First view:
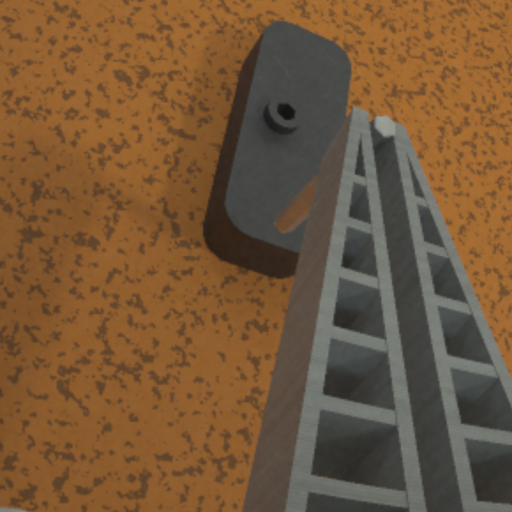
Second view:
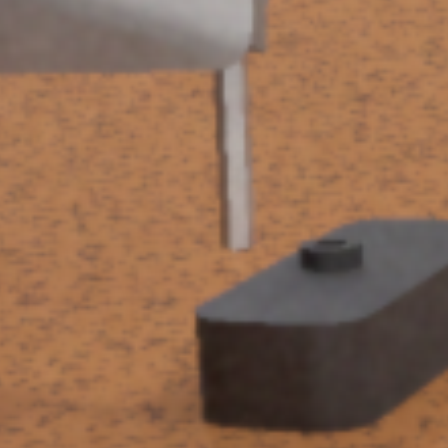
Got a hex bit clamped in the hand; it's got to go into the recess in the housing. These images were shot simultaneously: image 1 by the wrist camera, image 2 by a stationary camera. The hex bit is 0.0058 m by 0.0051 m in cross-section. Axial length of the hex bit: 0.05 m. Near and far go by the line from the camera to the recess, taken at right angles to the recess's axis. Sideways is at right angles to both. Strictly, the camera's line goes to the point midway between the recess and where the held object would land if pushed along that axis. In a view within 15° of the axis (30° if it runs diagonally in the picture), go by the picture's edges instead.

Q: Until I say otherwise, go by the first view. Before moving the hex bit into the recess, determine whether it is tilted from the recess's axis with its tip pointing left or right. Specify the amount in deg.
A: 1.2 degrees left
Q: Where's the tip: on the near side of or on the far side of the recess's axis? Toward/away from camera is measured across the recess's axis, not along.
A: near side
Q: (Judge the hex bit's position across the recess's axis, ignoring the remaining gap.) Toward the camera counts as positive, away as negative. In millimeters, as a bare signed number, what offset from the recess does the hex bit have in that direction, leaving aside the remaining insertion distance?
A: 38.2
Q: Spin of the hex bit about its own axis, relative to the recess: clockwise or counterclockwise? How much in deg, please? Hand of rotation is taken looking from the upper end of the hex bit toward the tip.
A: Unclear from this view: probably between 4.0 degrees clockwise and 25.0 degrees counterclockwise. A closer look or another angle would help.
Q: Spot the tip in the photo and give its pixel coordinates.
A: (282, 224)
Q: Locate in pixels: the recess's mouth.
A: (286, 111)
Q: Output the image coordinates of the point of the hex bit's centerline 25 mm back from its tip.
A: (329, 180)
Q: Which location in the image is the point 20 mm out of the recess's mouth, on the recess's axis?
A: (316, 73)
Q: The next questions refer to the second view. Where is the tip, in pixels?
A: (238, 248)
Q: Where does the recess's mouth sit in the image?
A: (330, 243)
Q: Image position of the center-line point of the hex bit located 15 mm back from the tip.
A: (234, 159)
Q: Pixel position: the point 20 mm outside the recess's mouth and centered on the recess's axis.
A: (324, 133)
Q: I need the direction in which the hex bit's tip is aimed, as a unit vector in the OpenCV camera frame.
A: [0.03, 0.95, 0.31]
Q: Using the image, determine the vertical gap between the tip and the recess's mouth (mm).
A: 8.8
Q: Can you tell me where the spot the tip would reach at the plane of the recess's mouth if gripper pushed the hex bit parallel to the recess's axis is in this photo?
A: (241, 299)
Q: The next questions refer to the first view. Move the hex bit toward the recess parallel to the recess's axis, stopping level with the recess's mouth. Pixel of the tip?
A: (269, 237)
